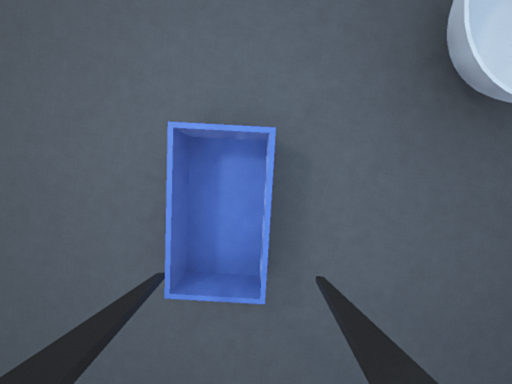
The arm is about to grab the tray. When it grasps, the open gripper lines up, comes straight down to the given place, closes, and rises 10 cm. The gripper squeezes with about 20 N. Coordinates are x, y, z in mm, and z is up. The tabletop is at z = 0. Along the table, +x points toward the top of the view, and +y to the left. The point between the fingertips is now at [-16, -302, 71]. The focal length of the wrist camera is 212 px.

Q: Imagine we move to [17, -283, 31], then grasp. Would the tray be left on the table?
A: No.
